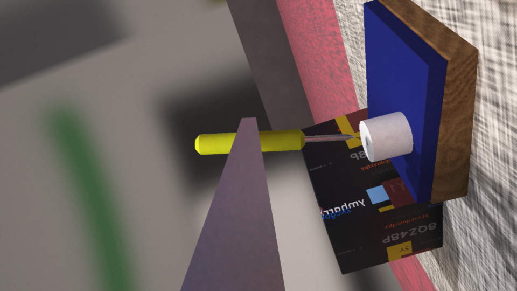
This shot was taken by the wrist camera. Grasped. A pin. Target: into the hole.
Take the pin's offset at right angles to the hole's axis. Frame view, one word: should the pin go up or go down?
down
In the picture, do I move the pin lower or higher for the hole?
Move it lower in the picture.
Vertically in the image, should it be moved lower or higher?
Lower
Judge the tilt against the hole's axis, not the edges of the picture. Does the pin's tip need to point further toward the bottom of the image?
No
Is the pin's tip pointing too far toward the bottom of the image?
Yes
